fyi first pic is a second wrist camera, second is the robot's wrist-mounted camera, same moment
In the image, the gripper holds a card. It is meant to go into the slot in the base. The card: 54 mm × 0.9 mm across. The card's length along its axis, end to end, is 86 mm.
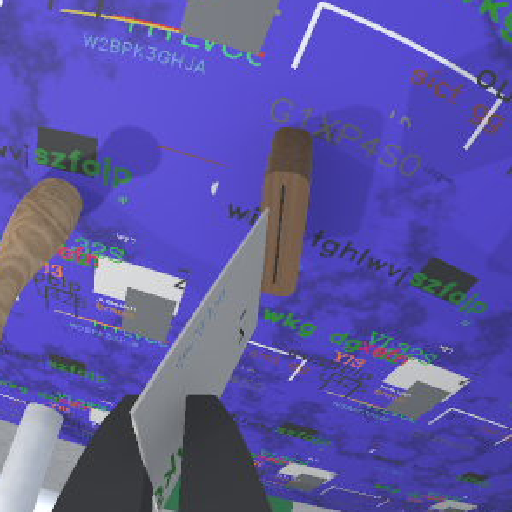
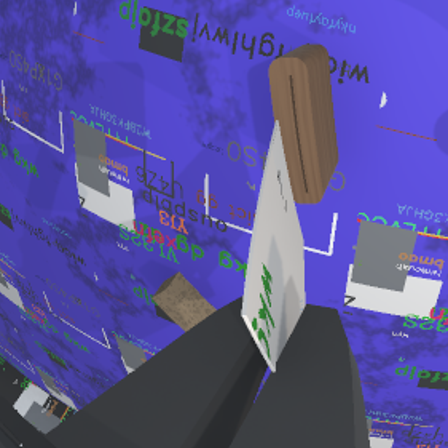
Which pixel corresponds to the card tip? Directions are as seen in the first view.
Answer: (261, 272)
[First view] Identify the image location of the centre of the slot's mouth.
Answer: (278, 238)
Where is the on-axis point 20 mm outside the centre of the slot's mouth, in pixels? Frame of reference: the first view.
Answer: (273, 271)
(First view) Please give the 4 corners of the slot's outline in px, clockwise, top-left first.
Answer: (281, 187), (284, 187), (275, 282), (273, 282)
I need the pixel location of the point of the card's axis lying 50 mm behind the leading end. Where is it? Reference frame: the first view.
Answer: (204, 370)
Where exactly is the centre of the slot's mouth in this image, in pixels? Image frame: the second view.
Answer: (297, 137)
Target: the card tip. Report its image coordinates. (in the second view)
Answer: (289, 186)
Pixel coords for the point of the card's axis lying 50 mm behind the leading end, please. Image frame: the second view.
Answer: (283, 281)
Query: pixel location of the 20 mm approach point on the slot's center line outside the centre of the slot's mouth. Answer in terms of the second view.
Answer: (284, 154)
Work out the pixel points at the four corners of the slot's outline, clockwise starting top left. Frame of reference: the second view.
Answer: (289, 77), (292, 77), (307, 190), (305, 190)
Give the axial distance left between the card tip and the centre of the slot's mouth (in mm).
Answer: 30 mm
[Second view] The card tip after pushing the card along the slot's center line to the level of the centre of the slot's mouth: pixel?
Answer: (309, 154)
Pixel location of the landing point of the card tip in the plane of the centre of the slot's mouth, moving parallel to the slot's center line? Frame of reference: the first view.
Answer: (270, 222)
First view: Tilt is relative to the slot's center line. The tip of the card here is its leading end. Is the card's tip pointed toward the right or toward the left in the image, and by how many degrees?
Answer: Toward the right, 13°
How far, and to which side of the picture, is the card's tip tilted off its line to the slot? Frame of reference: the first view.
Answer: 13° to the right
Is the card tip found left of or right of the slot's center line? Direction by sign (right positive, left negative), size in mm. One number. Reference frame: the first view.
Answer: -4
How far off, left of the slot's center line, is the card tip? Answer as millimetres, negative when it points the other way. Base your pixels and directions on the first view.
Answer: 4
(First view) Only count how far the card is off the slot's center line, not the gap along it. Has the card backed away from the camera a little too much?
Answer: No
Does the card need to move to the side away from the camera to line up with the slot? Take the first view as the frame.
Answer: Yes
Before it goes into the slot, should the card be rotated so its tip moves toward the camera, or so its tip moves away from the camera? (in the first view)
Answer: It should be rotated so its tip moves toward the camera.
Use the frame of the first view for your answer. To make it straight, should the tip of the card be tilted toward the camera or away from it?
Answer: The tip should be tilted 6° toward the camera.
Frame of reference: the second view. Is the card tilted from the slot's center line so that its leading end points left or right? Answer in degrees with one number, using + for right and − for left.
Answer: -12
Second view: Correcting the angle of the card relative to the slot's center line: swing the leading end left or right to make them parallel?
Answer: right
